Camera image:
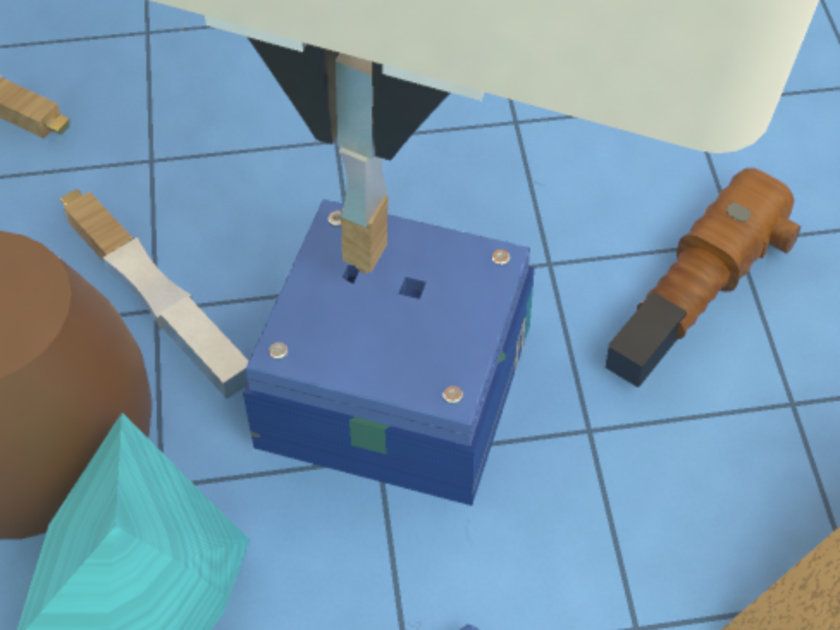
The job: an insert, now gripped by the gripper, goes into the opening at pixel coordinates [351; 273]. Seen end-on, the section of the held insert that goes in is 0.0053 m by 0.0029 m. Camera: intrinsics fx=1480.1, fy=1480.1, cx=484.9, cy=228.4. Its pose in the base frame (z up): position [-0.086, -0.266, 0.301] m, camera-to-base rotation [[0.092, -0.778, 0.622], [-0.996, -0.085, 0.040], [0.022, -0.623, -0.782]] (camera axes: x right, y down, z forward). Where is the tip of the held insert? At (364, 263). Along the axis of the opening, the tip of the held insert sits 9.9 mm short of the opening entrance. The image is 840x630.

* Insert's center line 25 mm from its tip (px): (364, 202)
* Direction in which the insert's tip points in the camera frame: [-0.07, 0.51, 0.86]
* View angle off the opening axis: 37°
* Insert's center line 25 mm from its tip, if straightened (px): (359, 189)
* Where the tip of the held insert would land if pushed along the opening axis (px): (366, 289)
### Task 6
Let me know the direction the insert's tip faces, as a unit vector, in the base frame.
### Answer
[0.13, 0.06, -0.99]
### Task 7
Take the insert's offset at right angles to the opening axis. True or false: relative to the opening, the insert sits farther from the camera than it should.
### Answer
False
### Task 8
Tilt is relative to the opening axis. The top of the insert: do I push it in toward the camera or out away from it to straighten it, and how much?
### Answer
Out away from the camera, 8 degrees
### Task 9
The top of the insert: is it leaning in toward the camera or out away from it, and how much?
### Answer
In toward the camera, 8 degrees
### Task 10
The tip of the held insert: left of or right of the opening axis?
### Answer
Right
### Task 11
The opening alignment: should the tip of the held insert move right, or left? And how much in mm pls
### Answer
3.2 mm left
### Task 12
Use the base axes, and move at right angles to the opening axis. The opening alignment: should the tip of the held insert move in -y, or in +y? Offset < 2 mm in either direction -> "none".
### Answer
+y
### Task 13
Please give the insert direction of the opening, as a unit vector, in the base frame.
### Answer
[0.00, 0.00, -1.00]
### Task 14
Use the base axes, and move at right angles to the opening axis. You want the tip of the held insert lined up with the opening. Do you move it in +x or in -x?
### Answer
+x
